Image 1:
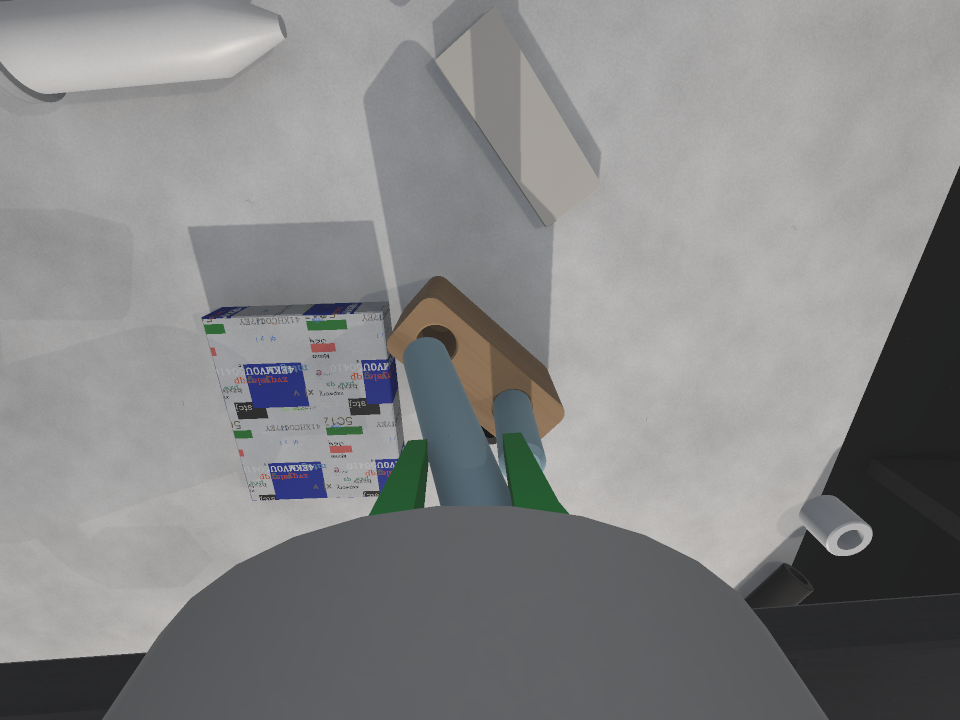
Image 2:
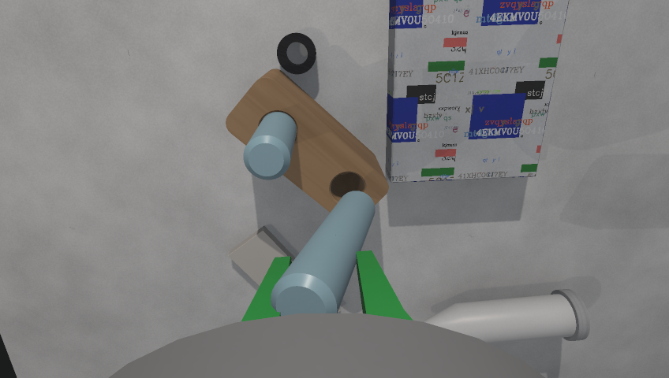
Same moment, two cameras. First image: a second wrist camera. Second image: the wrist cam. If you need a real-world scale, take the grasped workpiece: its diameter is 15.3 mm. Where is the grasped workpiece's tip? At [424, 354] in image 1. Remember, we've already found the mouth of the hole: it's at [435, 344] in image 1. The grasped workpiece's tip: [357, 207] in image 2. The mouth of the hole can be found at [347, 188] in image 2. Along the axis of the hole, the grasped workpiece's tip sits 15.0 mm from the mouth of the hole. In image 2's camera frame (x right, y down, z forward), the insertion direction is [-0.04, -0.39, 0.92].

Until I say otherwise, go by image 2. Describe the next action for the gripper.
Swing the grasped workpiece's tail end 13° right and 12° away from the camera, pivoting on its tip. Move the grasped workpiece 2.4 mm left and 2.6 mm toward the camera. Then guide it straight in.
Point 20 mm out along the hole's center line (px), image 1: [431, 365]
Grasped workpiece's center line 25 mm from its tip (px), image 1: [438, 395]
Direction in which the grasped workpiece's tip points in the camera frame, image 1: [-0.27, -0.49, 0.83]
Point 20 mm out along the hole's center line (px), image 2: [351, 208]
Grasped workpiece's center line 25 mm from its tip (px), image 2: [346, 227]
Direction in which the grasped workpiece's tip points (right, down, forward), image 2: [0.21, -0.24, 0.95]
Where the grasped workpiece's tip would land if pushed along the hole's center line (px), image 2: [354, 193]
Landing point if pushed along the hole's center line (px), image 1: [428, 339]
